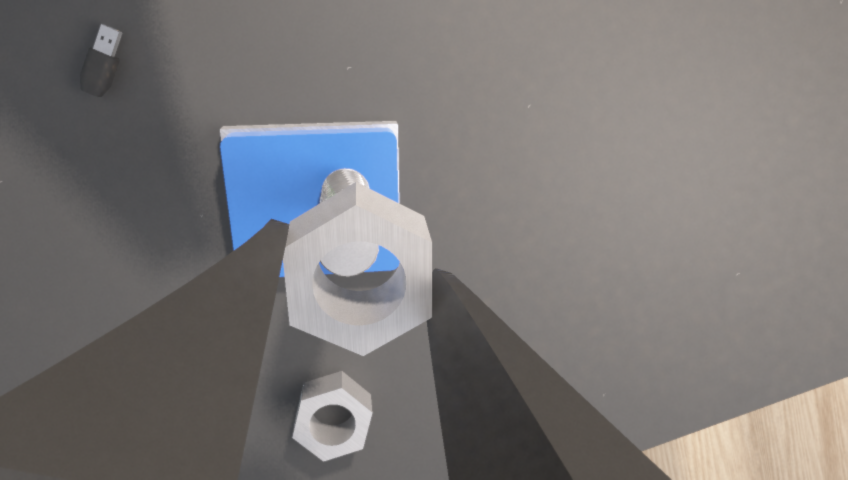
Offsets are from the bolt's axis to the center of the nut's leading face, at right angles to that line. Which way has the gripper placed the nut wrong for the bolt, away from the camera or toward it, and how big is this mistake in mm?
Toward the camera, 16 mm.

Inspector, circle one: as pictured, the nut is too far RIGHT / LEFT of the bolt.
Right

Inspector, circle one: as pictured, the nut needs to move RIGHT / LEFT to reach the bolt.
Left
